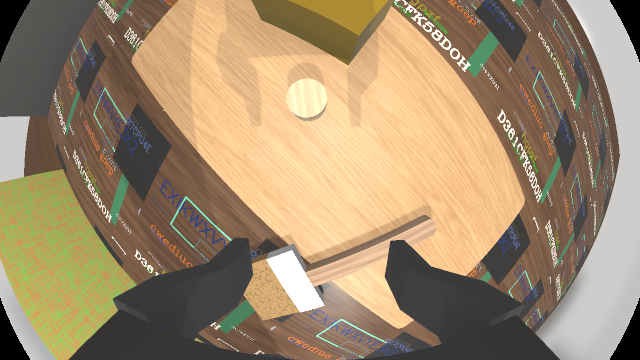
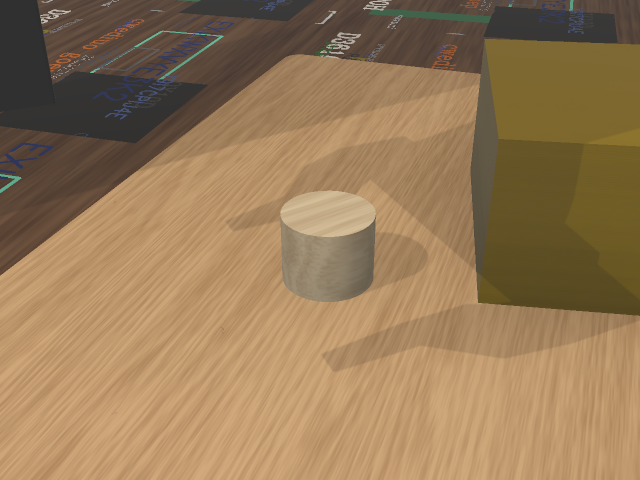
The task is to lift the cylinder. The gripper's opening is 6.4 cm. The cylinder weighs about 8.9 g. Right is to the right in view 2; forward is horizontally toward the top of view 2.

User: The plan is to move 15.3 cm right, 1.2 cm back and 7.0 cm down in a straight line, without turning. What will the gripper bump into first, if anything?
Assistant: The plastic block
